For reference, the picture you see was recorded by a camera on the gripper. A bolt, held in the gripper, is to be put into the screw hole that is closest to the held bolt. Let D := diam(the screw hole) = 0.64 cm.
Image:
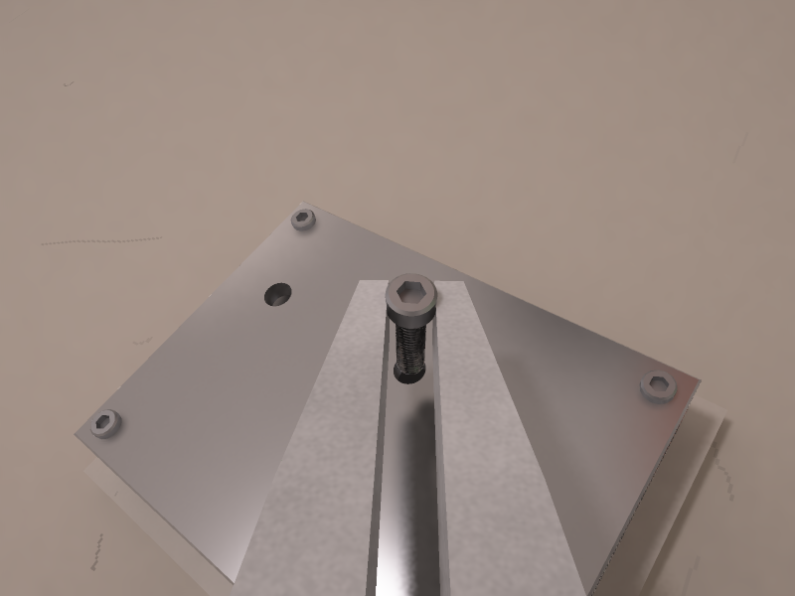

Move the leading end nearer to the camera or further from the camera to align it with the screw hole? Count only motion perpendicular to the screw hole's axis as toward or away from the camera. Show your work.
Leading end at (410, 362), screw hole at (409, 369)
Gap along the axis ≈ 9.7 mm
Pushed straight in, it lands at (419, 387)
Its miss has a component of 20.6 px nearer to the camera
Scale that way ≈ 4.59 px/mm
Offset = 20.6 / 4.59 = 4.5 mm
Answer: Further

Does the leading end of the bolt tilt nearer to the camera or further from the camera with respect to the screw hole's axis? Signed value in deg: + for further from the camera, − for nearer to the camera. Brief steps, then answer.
Leading end at (410, 362)
20 mm back along its center line: (411, 298)
If it were straight, that would be at (387, 298)
The difference has a component of 6.9 px nearer to the camera
At about 5.35 px/mm, that's 6.9 / 5.35 = 1.3 mm
Its top leans asin(1.3 / 20) = 4° that way, so its leading end points further from the camera
Answer: 4

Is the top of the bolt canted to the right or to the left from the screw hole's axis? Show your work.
Leading end at (410, 362)
20 mm back along its center line: (411, 298)
If it were straight, that would be at (387, 298)
The difference has a component of 22.3 px to the right
At about 6.69 px/mm, that's 22.3 / 6.69 = 3.3 mm
Its top leans asin(3.3 / 20) = 9° that way, so its leading end points to the left
Answer: Right
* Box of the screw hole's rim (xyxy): [393, 354, 425, 384]
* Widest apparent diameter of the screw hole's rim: 33 px
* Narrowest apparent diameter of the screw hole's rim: 29 px
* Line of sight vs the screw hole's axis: 30°
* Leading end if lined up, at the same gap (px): (400, 343)
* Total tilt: 10°
